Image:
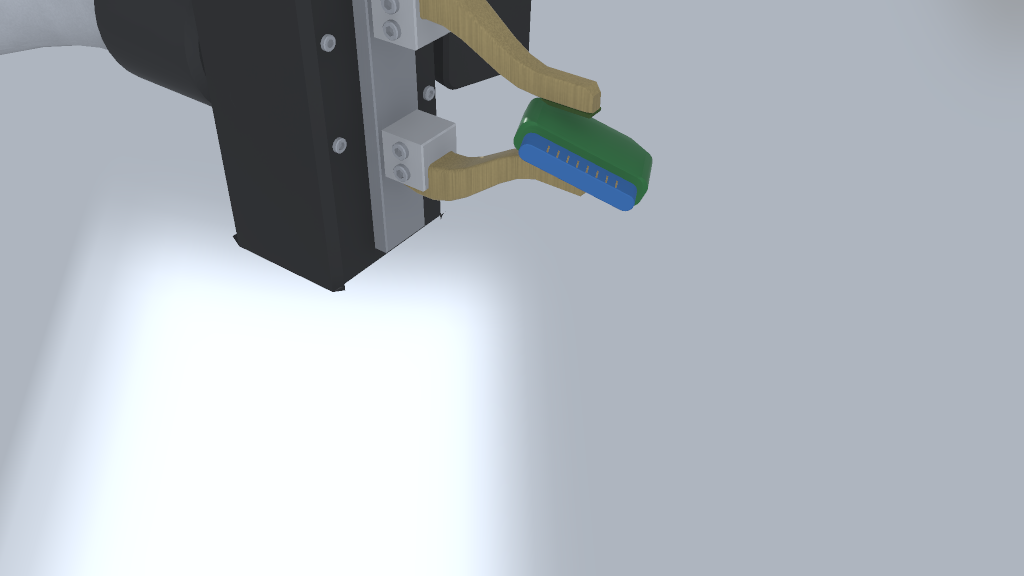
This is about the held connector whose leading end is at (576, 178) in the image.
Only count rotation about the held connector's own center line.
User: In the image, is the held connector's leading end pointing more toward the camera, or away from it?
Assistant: toward
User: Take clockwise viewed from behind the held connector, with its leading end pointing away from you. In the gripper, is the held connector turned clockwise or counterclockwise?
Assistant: counterclockwise
